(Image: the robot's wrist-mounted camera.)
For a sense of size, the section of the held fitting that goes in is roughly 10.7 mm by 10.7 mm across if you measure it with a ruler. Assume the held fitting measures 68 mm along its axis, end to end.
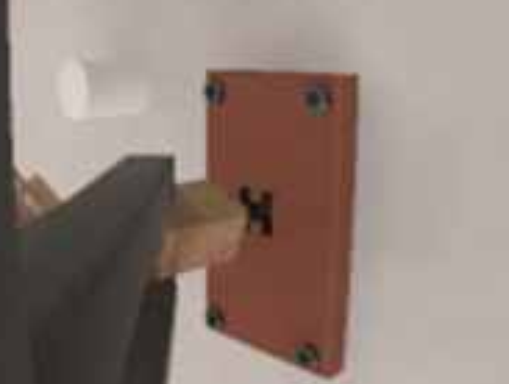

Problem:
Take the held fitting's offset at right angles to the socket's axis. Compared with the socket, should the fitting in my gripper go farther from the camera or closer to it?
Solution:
It should go closer to the camera.
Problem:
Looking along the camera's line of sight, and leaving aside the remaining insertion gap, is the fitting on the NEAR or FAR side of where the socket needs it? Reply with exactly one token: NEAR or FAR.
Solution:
FAR
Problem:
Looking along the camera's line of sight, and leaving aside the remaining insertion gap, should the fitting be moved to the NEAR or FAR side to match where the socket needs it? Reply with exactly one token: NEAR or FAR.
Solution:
NEAR
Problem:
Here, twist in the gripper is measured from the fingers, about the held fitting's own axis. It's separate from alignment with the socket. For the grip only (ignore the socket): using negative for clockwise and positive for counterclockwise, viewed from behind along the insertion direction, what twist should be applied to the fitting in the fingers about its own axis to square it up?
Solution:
23.2°
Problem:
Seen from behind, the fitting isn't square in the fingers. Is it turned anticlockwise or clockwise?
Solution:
clockwise
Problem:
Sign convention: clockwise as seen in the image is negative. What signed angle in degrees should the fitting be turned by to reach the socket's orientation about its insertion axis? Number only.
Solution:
23.2
